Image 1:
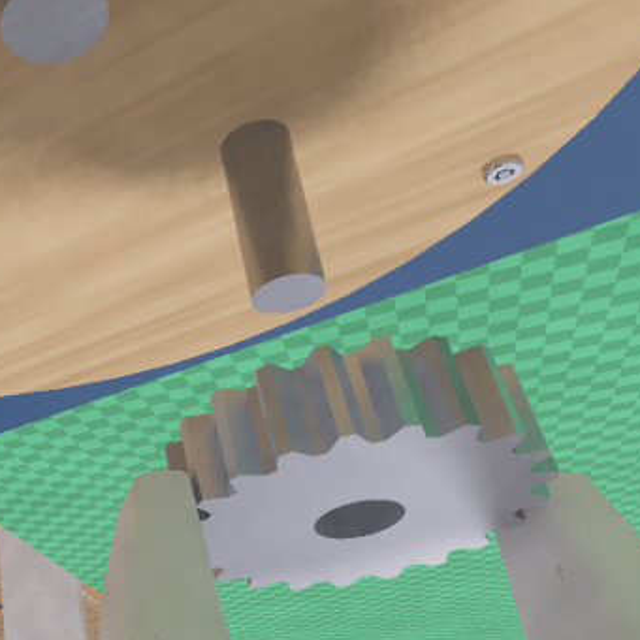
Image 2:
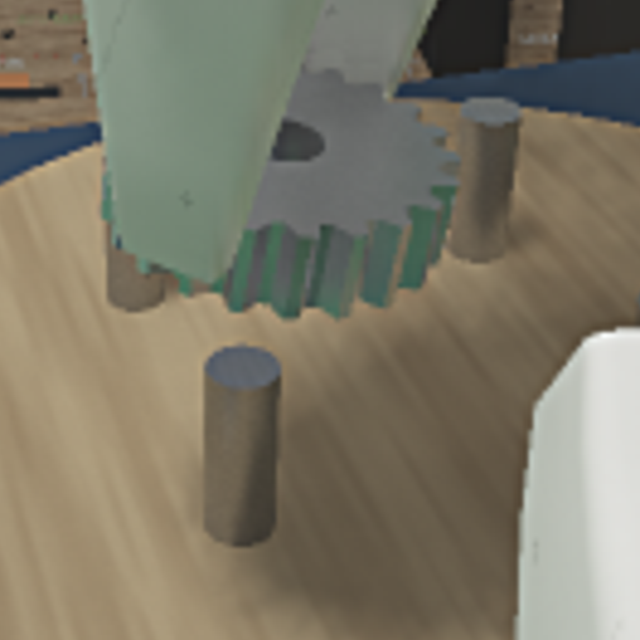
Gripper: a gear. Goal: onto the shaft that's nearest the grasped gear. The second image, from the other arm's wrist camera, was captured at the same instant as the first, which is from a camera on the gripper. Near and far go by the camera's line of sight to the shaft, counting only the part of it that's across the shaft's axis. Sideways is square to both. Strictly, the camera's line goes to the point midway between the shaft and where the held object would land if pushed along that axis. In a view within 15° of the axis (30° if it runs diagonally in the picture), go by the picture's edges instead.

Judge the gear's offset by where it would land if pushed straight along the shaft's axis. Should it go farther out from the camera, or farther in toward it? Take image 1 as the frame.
Farther out from the camera, 3 mm.
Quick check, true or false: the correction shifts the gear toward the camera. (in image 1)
False
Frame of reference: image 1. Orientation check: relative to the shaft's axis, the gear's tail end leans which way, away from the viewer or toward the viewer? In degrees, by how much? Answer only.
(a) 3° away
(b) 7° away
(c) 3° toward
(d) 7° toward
d
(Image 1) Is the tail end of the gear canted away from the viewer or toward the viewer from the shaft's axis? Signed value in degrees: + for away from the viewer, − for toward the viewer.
-7
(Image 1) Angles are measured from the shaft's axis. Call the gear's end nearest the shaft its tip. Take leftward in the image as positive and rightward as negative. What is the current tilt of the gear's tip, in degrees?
3°
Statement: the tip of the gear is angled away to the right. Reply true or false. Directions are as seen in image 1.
false
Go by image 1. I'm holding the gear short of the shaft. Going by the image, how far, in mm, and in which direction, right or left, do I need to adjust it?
2 mm, left
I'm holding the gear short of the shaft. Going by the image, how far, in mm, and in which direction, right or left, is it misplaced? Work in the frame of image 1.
2 mm, right
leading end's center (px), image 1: (334, 439)
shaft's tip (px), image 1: (288, 294)
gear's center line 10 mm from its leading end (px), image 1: (354, 503)
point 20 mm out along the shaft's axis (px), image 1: (315, 413)
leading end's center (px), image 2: (268, 218)
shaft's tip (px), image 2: (242, 366)
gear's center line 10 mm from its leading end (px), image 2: (280, 155)
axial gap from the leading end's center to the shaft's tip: 26 mm
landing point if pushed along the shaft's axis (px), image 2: (263, 373)
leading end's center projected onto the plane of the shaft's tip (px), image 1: (298, 282)
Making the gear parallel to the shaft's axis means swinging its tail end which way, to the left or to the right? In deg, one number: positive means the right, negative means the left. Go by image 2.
-7
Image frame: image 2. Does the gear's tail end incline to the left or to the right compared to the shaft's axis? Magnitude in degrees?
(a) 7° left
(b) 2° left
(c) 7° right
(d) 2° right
c
